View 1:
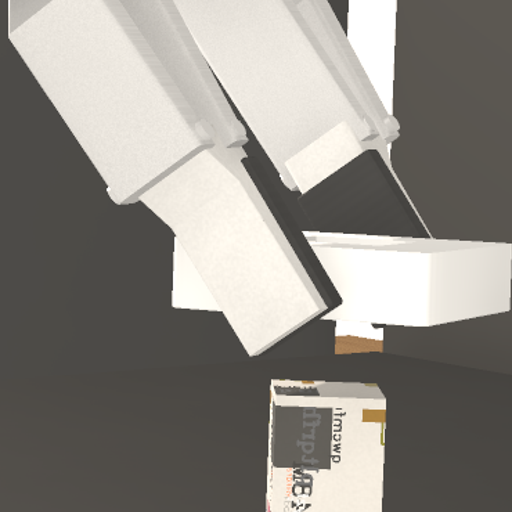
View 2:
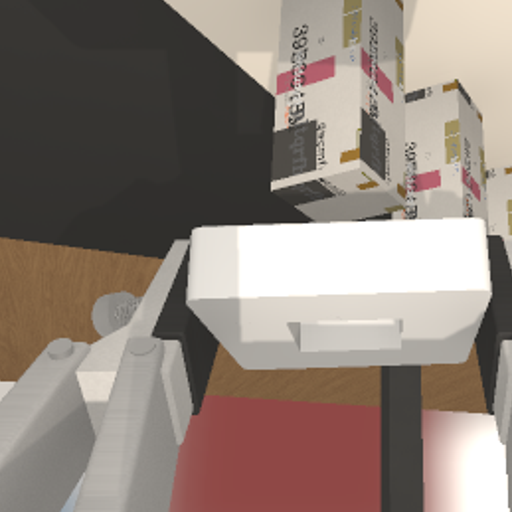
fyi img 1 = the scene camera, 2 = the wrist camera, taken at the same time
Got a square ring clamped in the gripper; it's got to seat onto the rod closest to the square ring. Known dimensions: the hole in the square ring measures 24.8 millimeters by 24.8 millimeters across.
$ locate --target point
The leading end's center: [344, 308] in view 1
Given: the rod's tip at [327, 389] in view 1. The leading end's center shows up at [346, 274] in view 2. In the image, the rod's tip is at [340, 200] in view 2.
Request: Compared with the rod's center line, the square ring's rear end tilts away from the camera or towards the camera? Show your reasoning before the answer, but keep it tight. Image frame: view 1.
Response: If it were straight, the square ring would be seen about 84° from end-on
It's seen about 85° from end-on
Its rear end leans 85 - 84 = 1° away from the camera, so its leading end points towards the camera
=> away
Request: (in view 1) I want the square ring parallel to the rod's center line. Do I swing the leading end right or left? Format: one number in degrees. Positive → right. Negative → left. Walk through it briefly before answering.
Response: Leading end at [344, 308]
10 mm back along its center line: [345, 264]
If it were straight, that would be at [346, 264]
The difference has a component of 0.2 px left
At about 4.49 px/mm, that's 0.2 / 4.49 = 0.0 mm
Its rear end leans asin(0.0 / 10) = 0° that way
=> 0
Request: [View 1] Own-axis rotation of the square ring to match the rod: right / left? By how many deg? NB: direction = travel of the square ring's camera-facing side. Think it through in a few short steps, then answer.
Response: Across its leading end, its midline runs from [223, 299] to [471, 318]
Matched to the rod, that would run from [211, 303] to [477, 313]
So it's rolled about 26° left
=> 26 degrees right
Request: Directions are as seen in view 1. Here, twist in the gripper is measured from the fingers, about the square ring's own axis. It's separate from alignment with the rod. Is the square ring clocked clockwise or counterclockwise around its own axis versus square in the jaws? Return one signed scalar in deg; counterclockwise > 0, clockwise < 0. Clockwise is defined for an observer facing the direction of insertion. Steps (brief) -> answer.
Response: Across its leading end, its midline runs from [223, 299] to [471, 318]
Square in the fingers, that would run from [225, 299] to [470, 318]
So it's rolled about 2° counterclockwise
=> 2
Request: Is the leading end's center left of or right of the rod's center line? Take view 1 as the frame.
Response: right
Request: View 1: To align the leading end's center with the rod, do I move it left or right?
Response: left
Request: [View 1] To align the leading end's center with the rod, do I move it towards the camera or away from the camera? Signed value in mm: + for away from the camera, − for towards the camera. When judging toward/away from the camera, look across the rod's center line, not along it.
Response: -0.6
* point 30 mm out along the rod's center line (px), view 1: [332, 255]
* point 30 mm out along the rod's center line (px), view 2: [338, 319]
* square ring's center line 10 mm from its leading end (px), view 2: [347, 314]
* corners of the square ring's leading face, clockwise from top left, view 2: [188, 226], [487, 216], [461, 308], [246, 315]
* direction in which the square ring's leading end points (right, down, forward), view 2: [-0.03, -0.93, 0.36]
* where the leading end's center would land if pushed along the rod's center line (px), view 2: [347, 204]
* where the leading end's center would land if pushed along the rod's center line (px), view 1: [341, 389]
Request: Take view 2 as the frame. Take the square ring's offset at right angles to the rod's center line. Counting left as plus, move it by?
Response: 1.9 mm
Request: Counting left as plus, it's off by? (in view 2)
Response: -1.9 mm
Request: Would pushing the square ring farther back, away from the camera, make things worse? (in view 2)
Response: Yes
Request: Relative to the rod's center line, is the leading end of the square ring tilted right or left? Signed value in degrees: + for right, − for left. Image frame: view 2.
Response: -1
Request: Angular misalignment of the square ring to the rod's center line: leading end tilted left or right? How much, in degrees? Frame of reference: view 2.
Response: 1 degree left
